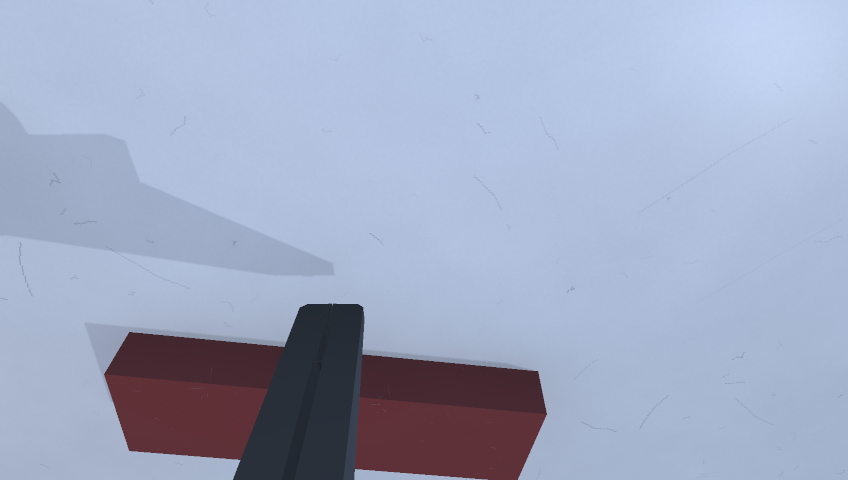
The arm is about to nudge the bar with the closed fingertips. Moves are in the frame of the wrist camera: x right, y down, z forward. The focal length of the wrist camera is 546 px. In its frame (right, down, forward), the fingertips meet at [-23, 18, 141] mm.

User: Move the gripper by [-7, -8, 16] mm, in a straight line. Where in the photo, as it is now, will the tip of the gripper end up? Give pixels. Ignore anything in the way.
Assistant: [318, 273]

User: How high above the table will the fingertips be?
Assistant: -6 mm

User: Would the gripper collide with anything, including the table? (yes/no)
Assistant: yes

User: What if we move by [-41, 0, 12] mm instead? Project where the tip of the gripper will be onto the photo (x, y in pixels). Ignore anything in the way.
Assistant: [194, 303]

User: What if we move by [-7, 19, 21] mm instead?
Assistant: [319, 363]

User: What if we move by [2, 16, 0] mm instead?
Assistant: [342, 368]
